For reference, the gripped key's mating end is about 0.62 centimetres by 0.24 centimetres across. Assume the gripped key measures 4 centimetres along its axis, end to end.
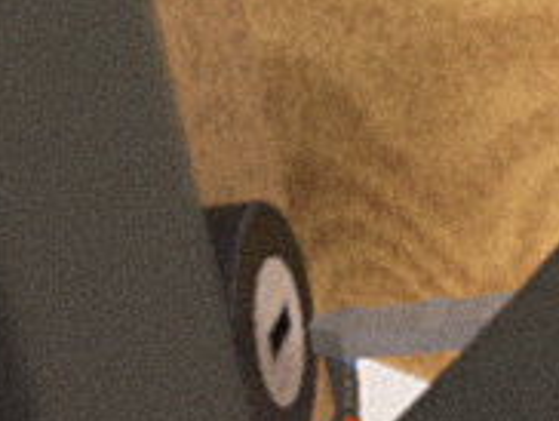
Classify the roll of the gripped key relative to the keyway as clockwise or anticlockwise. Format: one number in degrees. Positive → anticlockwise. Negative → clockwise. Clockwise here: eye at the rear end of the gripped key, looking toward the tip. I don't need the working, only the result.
-3
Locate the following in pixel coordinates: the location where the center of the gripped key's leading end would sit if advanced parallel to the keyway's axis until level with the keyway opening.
(274,338)
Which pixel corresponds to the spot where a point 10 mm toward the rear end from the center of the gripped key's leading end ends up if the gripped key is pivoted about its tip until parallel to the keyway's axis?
(433,322)
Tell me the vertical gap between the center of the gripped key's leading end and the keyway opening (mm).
3.3 mm
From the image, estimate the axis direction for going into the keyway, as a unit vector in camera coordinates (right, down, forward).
[-0.99, 0.11, 0.12]
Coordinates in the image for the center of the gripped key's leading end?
(313,334)
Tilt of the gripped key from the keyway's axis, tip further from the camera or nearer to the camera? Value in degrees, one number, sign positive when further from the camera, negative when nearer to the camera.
-1
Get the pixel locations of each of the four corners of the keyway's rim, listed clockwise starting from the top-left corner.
(285,300), (292,327), (273,364), (266,335)
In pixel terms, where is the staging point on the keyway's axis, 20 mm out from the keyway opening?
(518,307)
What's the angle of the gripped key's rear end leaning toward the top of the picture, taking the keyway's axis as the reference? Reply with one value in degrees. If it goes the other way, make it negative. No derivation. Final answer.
0
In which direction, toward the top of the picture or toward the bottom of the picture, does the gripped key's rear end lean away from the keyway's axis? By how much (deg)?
0 degrees
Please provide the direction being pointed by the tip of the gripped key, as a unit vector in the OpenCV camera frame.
[-0.99, 0.10, 0.10]
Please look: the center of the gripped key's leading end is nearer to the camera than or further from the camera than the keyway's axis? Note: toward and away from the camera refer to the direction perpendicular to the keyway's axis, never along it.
Nearer
